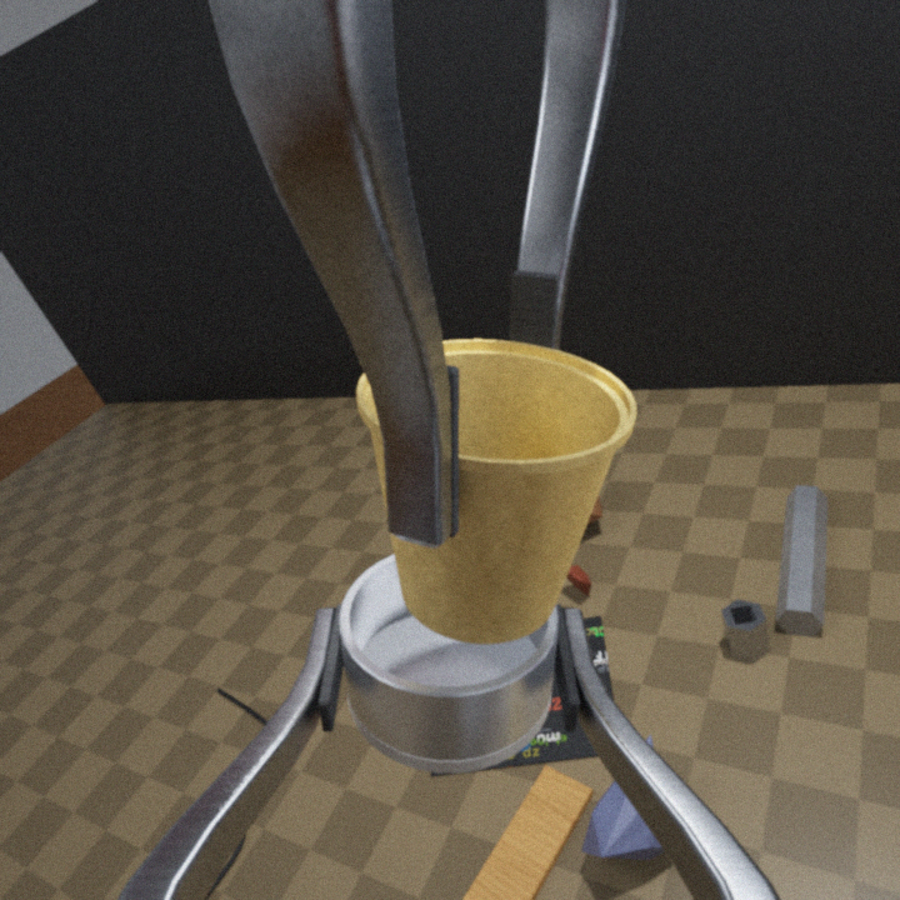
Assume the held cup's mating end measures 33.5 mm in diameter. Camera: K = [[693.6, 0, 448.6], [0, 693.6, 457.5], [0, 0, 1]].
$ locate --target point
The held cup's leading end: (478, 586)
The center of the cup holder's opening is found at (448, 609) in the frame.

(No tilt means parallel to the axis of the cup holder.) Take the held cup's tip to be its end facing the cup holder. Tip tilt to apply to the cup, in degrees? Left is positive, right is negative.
-2.9°
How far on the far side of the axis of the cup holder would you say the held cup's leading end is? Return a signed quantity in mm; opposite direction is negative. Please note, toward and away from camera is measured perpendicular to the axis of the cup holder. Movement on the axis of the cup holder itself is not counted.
-2.7
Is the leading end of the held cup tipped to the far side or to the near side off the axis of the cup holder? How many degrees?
1.1 deg to the far side
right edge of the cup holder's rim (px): (548, 610)
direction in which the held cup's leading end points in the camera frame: [-0.05, 0.86, 0.52]
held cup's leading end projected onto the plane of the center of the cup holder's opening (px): (477, 617)
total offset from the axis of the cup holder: 7.0 mm
